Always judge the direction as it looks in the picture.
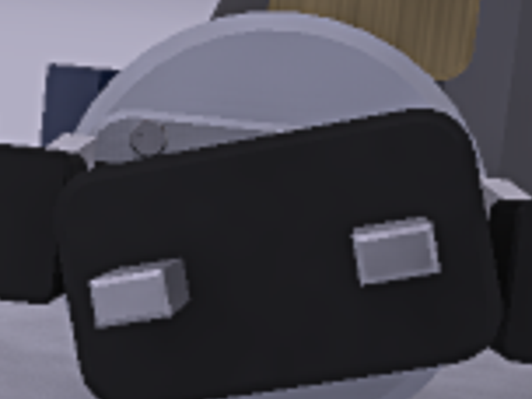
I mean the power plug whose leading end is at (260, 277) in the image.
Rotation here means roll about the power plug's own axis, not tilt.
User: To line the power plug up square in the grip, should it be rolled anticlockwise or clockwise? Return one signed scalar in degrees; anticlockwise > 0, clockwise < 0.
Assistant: -17
